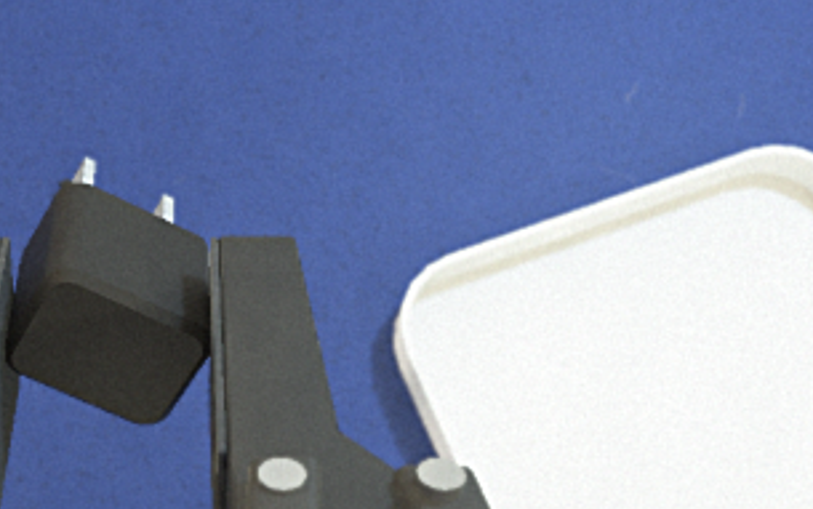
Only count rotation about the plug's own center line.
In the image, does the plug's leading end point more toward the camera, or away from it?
away

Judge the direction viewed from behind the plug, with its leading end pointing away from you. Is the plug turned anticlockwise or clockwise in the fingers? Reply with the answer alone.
clockwise
